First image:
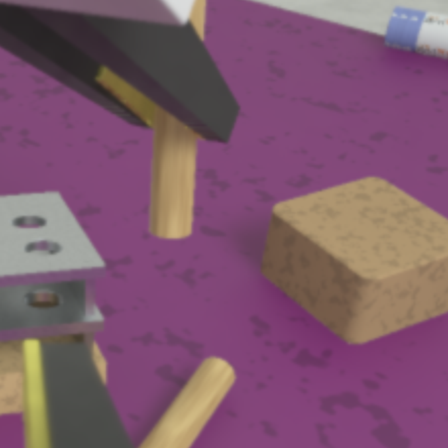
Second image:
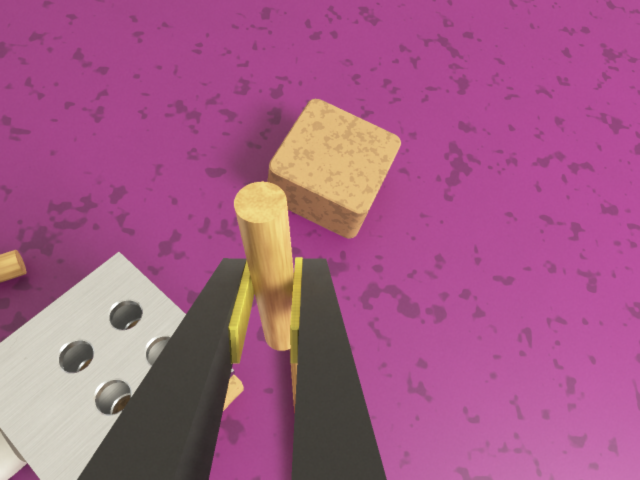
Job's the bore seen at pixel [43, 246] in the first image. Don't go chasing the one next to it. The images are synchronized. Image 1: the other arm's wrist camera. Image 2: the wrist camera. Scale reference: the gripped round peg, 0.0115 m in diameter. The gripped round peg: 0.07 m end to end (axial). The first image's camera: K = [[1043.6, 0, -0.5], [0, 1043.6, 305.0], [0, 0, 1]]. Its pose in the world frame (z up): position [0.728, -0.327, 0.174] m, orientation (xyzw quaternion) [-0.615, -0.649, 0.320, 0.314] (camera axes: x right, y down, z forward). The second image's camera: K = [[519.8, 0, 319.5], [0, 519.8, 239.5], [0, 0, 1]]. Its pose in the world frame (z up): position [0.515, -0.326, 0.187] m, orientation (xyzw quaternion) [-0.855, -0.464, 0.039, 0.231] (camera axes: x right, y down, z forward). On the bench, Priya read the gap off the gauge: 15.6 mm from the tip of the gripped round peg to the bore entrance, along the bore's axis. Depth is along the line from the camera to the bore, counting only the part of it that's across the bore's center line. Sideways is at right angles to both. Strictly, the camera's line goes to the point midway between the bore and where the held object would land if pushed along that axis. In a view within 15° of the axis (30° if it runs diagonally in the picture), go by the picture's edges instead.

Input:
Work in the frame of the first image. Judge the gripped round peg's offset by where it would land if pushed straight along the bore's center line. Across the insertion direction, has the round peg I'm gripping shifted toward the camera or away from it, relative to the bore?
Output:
It has shifted toward the camera.
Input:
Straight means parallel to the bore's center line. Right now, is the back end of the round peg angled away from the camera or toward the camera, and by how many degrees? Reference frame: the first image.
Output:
Away from the camera, 2.1 degrees
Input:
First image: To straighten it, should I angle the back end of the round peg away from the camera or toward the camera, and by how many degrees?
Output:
Toward the camera, 2.1 degrees
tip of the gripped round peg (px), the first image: (170, 230)
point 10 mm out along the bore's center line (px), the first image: (43, 216)
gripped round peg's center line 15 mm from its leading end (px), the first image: (172, 178)
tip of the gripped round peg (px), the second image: (282, 334)
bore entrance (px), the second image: (162, 351)
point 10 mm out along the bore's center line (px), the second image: (155, 340)
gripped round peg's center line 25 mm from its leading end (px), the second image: (276, 298)
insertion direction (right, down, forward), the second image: [-0.02, 0.54, 0.84]
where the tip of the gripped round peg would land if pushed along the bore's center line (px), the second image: (284, 351)
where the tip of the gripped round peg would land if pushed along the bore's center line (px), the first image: (167, 282)
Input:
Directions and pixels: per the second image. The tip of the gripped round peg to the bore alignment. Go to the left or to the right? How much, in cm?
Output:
left, 3.9 cm
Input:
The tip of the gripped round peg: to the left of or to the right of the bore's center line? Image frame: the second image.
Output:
right
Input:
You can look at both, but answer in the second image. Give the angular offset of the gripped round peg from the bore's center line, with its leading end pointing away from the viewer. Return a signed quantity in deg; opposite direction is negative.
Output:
-2.0
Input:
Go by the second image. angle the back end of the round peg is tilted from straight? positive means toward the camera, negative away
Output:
-2.0°
